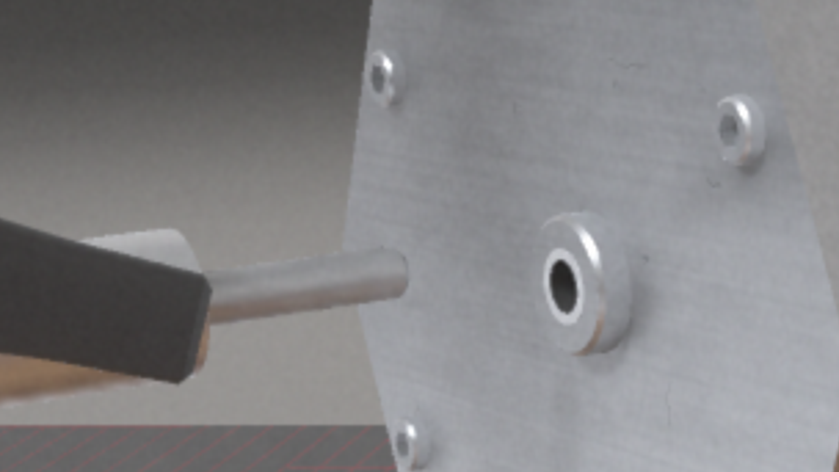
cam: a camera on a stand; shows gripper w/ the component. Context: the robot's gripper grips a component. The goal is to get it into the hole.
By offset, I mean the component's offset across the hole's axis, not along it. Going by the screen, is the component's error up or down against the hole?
The error is up on the screen.
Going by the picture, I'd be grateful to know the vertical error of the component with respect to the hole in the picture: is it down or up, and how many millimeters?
Up, 3.0 mm
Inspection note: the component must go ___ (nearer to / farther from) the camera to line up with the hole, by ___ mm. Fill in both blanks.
Nearer to, 3.8 mm
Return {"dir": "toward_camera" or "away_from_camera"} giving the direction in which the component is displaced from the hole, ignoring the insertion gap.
{"dir": "away_from_camera"}
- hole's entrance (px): [564, 286]
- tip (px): [401, 270]
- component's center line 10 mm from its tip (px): [279, 288]
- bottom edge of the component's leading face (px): [403, 289]
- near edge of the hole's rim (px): [577, 284]
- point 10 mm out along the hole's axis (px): [448, 304]
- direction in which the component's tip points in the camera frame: [0.86, -0.17, 0.48]
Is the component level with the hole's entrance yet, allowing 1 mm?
no
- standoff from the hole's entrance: 11.5 mm
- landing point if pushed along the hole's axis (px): [533, 251]
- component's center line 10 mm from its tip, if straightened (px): [280, 288]
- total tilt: 1°
